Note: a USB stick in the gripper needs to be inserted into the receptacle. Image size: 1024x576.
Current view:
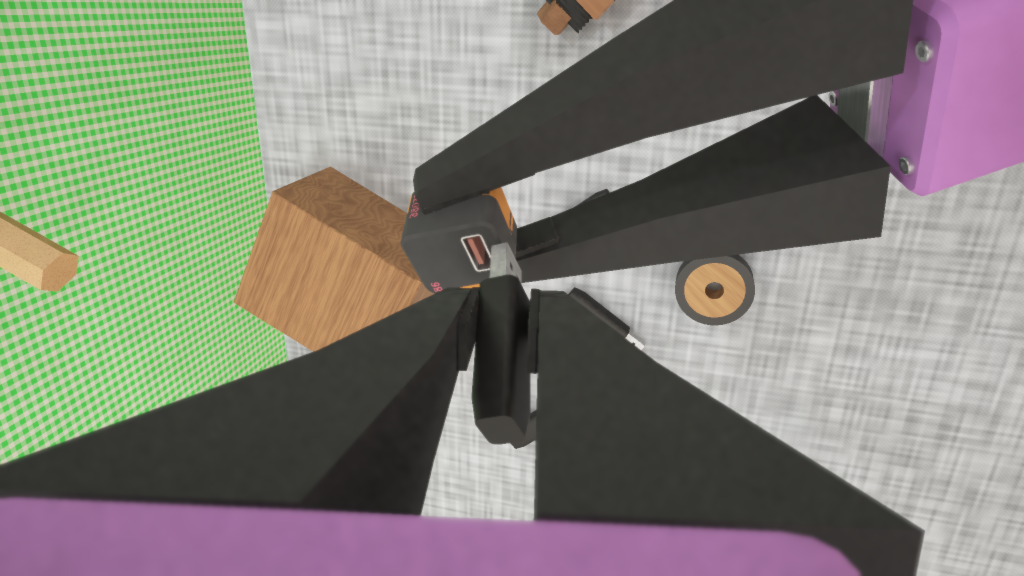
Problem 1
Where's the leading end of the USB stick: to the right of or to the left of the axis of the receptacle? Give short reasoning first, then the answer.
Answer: Tip at (506, 258), receptacle at (478, 253)
Gap along the axis ≈ 1.1 mm
Pushed straight in, it lands at (507, 255)
Its miss has a component of 28.5 px to the right
Scale that way ≈ 3.77 px/mm
Offset = 28.5 / 3.77 = 7.6 mm
So: Right

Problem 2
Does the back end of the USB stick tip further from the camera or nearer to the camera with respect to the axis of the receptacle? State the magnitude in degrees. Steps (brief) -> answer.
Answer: Tip at (506, 258)
50 mm back along its center line: (500, 427)
If it were straight, that would be at (494, 424)
The difference has a component of 2.8 px further from the camera
At about 2.39 px/mm, that's 2.8 / 2.39 = 1.2 mm
Its back end leans asin(1.2 / 50) = 1° that way, so its tip points nearer to the camera
So: Further, 1°

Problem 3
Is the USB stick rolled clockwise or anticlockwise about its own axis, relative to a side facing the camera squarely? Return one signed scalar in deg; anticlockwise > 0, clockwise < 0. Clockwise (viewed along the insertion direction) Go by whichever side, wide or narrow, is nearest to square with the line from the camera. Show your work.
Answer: Across its tip, its midline runs from (498, 260) to (514, 256)
Square to the camera, that would run from (498, 258) to (515, 258)
So it's rolled about 21° anticlockwise
So: 21

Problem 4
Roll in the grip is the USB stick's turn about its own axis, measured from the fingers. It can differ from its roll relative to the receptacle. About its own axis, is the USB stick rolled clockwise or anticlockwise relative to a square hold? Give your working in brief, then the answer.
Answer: Across its tip, its midline runs from (498, 260) to (514, 256)
Square in the fingers, that would run from (498, 258) to (515, 258)
So it's rolled about 18° anticlockwise
So: Anticlockwise
